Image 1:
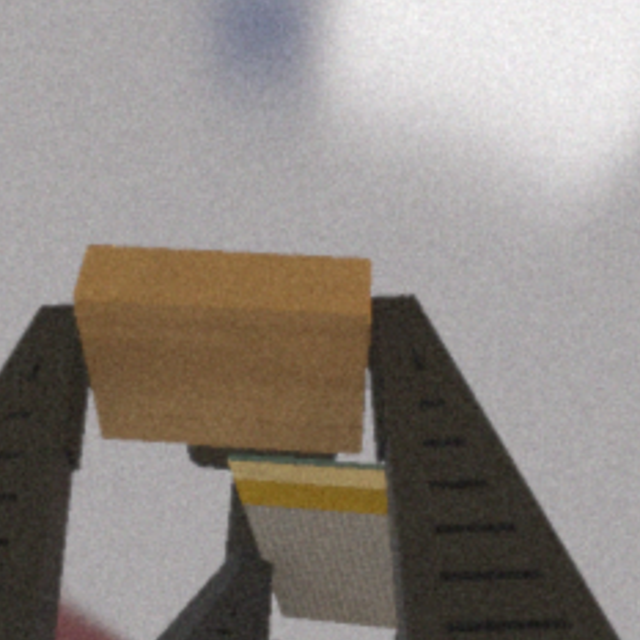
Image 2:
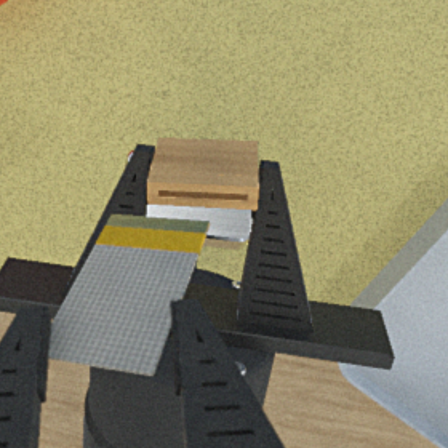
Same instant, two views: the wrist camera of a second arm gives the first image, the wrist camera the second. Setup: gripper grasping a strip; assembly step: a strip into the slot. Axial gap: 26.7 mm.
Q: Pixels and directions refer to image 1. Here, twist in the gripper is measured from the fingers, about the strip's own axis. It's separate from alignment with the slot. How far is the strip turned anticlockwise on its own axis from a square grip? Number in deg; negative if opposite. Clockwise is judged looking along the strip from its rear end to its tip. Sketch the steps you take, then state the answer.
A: Across its tip, its midline runs from (228, 457) to (390, 467)
Square in the fingers, that would run from (226, 468) to (390, 455)
So it's rolled about 10° anticlockwise
So: 10
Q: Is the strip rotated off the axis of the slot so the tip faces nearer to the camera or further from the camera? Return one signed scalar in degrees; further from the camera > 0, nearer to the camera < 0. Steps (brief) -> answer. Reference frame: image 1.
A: Tip at (307, 462)
30 mm back along its center line: (342, 586)
If it were straight, that would be at (307, 570)
The difference has a component of 19.5 px nearer to the camera
At about 6.27 px/mm, that's 19.5 / 6.27 = 3.1 mm
Its rear end leans asin(3.1 / 30) = 6° that way, so its tip points further from the camera
So: 6
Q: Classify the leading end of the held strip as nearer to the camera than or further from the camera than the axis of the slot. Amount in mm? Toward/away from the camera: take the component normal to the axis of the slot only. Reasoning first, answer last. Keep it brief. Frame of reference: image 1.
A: Tip at (307, 462), slot at (233, 418)
Gap along the axis ≈ 26.7 mm
Pushed straight in, it lands at (308, 339)
Its miss has a component of 75.7 px further from the camera
Scale that way ≈ 6.97 px/mm
Offset = 75.7 / 6.97 = 10.9 mm
So: further, 10.9 mm
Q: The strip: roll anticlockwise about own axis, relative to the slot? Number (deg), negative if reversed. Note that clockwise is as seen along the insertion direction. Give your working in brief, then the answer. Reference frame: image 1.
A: Across its tip, its midline runs from (228, 457) to (390, 467)
Matched to the slot, that would run from (226, 466) to (391, 457)
So it's rolled about 8° anticlockwise
So: 8
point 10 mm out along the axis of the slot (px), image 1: (237, 467)
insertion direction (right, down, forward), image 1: [0.00, -0.77, -0.64]
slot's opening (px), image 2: (202, 196)
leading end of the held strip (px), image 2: (159, 219)
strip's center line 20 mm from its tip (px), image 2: (129, 283)
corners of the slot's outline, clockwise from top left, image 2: (157, 190), (247, 195), (247, 201), (157, 196)
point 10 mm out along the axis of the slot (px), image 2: (199, 218)
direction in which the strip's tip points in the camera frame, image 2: [0.30, -0.63, 0.72]
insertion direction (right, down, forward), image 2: [0.12, -0.58, 0.80]
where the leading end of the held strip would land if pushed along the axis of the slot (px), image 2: (172, 156)
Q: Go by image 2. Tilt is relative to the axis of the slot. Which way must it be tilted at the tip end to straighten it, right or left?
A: left
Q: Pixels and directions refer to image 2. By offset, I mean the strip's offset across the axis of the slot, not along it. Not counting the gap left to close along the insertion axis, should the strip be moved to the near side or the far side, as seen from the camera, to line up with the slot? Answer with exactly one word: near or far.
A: far
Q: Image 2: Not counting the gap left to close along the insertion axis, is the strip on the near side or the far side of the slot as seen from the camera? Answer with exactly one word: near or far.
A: near
